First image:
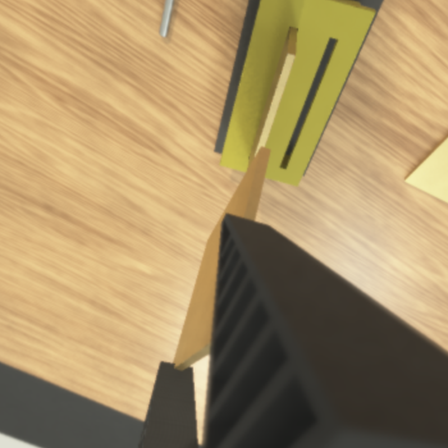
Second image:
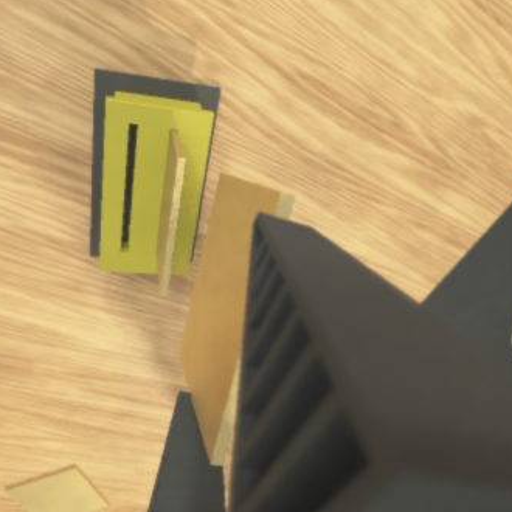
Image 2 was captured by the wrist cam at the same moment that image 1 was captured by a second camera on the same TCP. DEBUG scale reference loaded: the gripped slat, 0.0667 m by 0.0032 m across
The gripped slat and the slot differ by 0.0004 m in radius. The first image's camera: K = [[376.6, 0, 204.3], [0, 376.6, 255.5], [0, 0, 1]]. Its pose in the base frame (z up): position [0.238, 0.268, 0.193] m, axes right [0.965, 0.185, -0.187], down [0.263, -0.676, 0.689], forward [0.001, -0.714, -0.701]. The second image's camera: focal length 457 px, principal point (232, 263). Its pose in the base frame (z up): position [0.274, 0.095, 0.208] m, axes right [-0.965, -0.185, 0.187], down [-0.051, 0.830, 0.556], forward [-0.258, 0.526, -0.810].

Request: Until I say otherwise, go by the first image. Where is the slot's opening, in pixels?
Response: (305, 111)

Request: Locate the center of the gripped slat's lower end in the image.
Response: (232, 203)

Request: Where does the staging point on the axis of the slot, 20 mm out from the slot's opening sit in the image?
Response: (305, 130)

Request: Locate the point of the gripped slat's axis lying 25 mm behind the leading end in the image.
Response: (217, 261)

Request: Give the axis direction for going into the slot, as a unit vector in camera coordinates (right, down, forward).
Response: [0.19, -0.69, 0.70]

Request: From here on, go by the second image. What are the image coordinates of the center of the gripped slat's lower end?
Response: (202, 267)

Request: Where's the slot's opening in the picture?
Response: (128, 193)

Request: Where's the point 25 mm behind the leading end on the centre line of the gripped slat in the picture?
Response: (217, 290)

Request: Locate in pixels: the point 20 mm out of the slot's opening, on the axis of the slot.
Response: (128, 212)

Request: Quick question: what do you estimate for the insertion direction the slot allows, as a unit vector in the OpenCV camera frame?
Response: [-0.19, -0.56, 0.81]

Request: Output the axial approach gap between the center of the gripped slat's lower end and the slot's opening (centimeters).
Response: 7.59

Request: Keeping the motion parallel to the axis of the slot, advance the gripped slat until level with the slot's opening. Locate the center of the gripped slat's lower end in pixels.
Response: (181, 179)

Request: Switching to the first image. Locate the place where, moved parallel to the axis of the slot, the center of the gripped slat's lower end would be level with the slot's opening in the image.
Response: (252, 117)

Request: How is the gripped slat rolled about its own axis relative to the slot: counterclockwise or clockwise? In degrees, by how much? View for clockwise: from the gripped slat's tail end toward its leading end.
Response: 7° clockwise

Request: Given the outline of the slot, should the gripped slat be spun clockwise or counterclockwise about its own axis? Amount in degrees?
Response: 7° counterclockwise

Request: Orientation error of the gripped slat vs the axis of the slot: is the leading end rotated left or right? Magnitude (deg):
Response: 4° right

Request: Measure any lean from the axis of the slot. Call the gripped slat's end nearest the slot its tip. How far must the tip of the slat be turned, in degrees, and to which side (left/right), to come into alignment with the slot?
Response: 4 degrees, left

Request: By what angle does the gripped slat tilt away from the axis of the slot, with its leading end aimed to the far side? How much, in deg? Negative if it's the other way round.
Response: -18

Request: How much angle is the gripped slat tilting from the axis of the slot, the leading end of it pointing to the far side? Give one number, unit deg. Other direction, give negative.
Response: -18

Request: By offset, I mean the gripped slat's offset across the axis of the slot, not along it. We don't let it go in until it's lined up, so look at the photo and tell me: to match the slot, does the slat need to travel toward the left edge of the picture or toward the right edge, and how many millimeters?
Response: Toward the right edge, 26.0 mm

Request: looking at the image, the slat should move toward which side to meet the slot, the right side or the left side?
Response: the right side

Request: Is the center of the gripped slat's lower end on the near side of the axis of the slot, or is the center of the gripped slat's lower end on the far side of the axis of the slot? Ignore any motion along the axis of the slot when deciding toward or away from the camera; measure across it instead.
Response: Far side

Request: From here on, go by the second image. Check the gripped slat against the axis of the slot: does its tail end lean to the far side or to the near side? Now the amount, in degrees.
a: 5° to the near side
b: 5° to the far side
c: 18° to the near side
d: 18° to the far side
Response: c

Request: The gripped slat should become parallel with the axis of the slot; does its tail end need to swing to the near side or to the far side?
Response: Far side
